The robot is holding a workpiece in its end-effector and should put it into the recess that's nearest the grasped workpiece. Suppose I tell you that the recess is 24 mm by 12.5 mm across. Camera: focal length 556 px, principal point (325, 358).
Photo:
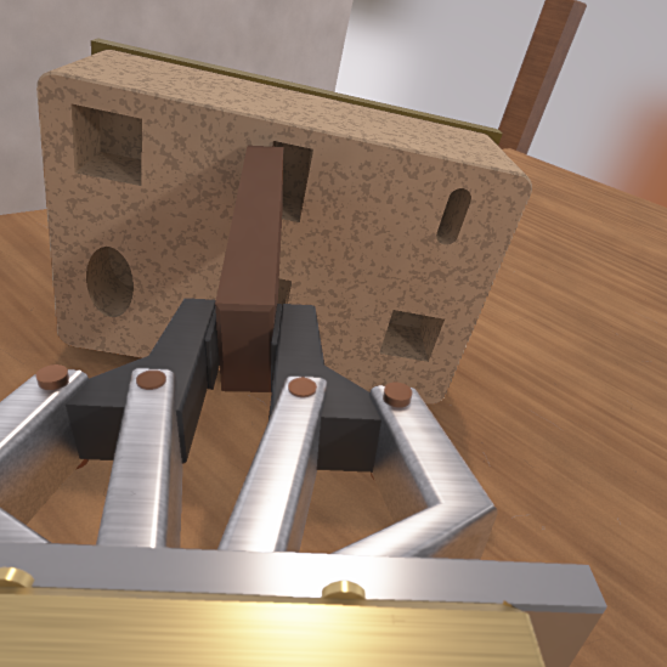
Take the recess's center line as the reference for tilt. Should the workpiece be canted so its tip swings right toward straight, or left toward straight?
Right
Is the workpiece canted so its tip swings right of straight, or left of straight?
Left
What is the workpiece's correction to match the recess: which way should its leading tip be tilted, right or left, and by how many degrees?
Right, 3 degrees
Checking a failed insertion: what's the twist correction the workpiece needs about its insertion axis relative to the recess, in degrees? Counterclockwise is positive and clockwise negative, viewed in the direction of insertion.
-8°
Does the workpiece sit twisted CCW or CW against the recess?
It sits twisted 8° CCW.
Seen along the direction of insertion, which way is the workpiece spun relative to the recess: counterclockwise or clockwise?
It's spun counterclockwise.
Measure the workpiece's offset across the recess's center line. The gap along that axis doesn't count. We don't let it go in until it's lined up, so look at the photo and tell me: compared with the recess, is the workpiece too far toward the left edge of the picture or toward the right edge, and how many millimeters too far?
Toward the left edge, 7 mm
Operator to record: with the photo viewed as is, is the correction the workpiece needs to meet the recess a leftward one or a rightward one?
Rightward
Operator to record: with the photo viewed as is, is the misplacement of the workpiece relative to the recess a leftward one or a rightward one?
Leftward
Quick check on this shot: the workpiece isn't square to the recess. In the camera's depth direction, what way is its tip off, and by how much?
Toward the camera, 4°
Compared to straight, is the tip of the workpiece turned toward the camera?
Yes
